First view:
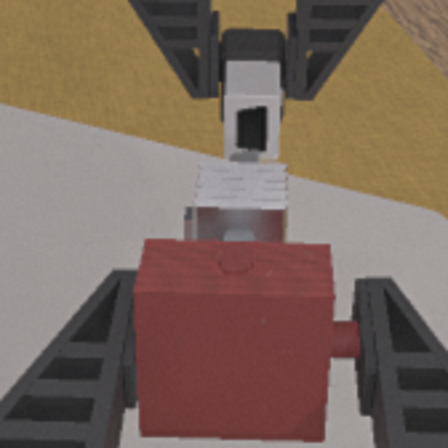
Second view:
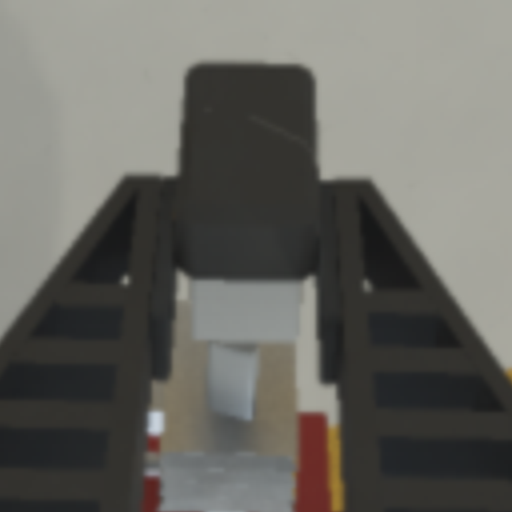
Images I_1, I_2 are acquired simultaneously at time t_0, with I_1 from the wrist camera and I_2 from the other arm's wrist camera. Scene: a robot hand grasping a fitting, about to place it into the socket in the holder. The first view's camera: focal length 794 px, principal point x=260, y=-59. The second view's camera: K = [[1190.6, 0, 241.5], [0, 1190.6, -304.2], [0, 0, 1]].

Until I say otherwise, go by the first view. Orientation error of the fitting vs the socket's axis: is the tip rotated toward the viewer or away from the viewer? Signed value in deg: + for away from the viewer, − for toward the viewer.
8.5

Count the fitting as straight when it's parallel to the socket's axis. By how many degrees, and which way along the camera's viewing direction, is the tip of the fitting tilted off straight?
8.5° away from the camera

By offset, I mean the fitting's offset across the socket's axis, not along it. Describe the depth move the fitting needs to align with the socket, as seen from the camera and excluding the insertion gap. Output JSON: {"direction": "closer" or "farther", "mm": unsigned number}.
{"direction": "closer", "mm": 1.8}

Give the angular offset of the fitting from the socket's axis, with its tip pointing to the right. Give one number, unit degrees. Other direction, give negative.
1.1

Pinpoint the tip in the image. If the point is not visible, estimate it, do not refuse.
x=243, y=173

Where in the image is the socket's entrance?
x=251, y=129

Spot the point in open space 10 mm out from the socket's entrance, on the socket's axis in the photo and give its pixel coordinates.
x=251, y=163

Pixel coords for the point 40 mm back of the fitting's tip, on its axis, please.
x=235, y=331

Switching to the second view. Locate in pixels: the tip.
x=233, y=310

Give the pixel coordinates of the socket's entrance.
x=246, y=267

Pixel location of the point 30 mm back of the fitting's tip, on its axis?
x=227, y=476

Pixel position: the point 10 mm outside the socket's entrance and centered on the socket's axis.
x=245, y=318

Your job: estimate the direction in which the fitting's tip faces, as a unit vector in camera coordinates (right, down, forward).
[0.03, -0.93, -0.36]

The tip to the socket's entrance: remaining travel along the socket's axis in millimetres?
11.2 mm

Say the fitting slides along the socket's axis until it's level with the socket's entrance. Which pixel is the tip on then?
x=234, y=253

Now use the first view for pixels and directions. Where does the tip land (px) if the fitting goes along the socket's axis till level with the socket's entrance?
x=244, y=135

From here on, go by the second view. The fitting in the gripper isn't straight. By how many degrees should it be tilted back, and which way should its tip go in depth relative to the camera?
8.5°, tip toward the camera

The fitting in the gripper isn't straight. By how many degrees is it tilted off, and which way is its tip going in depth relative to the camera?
8.5°, tip away from the camera

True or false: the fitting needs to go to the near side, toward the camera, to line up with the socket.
True

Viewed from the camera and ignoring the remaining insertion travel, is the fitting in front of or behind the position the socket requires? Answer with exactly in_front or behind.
behind

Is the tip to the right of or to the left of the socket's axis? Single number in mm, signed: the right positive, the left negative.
-1.5
